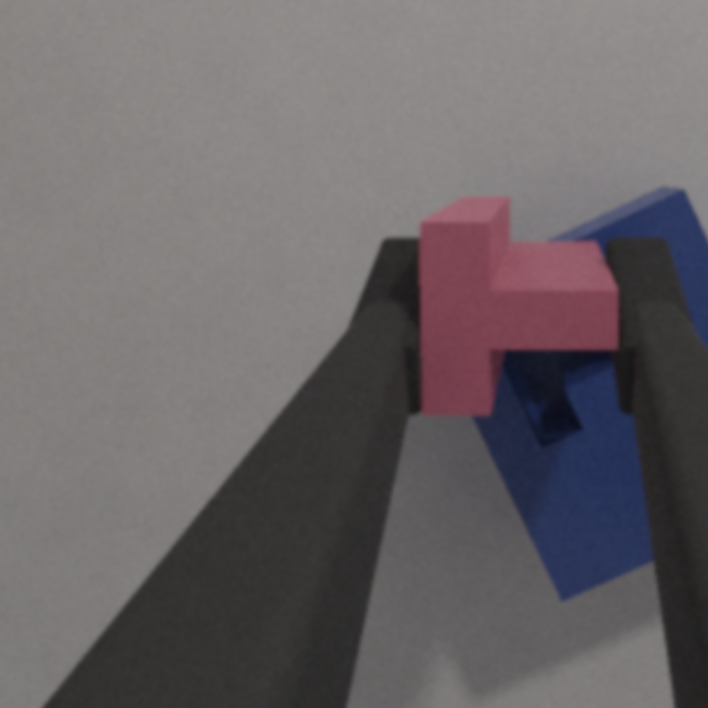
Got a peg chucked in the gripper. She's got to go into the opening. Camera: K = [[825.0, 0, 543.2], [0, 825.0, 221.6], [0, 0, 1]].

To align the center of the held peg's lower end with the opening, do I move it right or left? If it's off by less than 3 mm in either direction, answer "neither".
Right

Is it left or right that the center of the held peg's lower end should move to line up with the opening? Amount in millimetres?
8.0 mm right

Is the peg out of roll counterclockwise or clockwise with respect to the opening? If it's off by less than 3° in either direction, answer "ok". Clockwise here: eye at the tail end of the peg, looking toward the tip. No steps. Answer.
Clockwise

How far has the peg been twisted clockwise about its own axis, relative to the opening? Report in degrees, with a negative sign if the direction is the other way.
25

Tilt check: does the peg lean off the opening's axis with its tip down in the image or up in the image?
Up

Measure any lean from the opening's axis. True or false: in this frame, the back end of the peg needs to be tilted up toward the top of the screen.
True

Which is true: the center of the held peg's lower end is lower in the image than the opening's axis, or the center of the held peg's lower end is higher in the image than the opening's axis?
Higher

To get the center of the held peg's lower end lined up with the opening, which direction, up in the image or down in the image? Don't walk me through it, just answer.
Down
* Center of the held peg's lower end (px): (530, 261)
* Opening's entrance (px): (572, 363)
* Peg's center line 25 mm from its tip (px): (525, 284)
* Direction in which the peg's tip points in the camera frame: [0.01, -0.09, 1.00]

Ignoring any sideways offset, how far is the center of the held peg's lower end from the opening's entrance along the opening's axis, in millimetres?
Can't tell exactly when looking along the axis: about 0 to 5 mm. A look from the side would settle it.
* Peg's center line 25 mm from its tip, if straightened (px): (523, 278)
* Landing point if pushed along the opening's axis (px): (530, 261)
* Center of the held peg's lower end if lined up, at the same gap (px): (572, 365)
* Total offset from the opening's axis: 20.9 mm
